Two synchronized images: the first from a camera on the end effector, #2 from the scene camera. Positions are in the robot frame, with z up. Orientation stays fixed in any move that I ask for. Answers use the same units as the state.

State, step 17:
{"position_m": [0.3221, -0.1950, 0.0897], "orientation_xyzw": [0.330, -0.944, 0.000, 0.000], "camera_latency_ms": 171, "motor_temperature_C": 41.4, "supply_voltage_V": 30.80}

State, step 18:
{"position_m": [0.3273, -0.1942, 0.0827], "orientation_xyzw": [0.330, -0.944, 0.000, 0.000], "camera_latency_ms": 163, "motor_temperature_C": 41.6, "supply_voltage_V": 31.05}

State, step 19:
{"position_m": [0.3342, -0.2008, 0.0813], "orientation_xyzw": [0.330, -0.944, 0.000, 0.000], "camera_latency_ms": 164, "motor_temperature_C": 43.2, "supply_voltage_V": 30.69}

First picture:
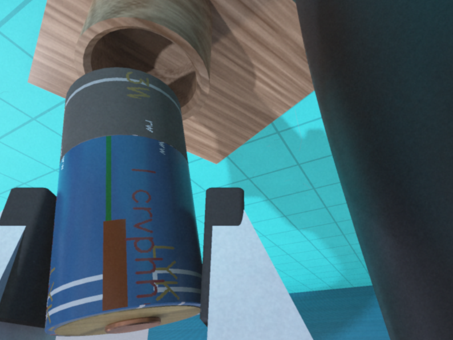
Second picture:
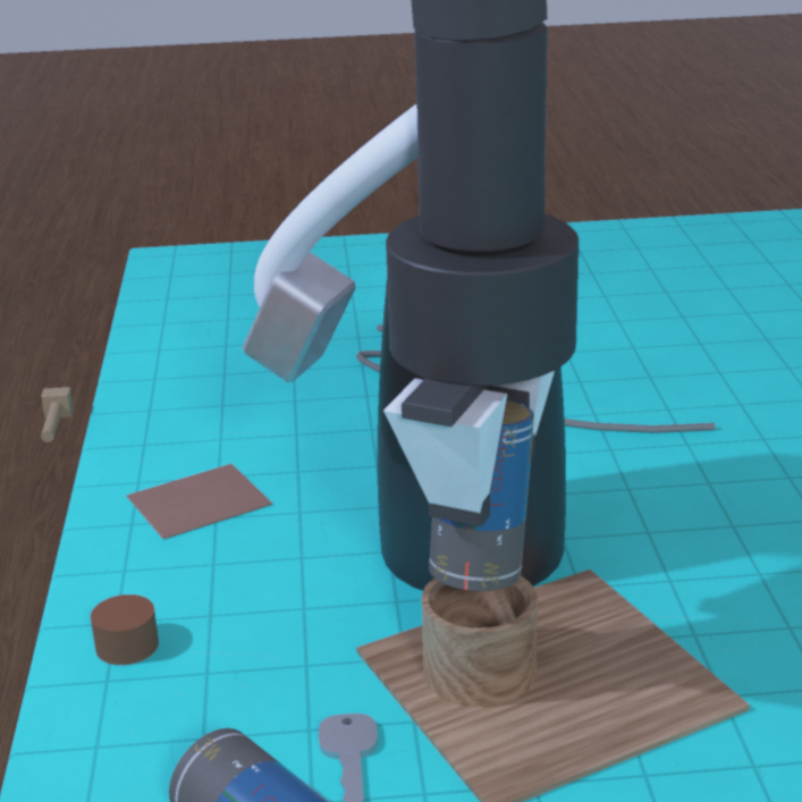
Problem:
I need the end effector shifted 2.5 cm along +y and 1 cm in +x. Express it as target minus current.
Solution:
[0.0100, 0.0250, 0.0000]
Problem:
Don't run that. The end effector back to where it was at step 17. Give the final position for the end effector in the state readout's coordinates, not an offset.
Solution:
[0.3221, -0.1950, 0.0897]
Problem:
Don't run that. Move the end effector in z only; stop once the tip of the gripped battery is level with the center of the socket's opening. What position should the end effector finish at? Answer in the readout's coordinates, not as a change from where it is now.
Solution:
[0.3342, -0.2008, 0.0677]
